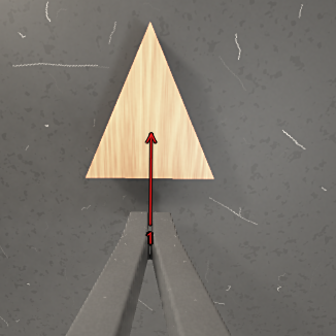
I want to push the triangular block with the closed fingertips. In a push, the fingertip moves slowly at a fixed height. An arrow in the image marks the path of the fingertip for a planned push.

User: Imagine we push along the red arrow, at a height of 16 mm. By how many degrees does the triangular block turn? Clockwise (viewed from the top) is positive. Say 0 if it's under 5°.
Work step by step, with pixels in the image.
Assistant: The push goes from (150, 224) to (151, 133).
In the image, it goes mostly up.
The center of mass is at (149, 127).
The push's line passes through the center of mass.
Pushing up, through the center of mass, slides it with almost no turn.
Answer: 0
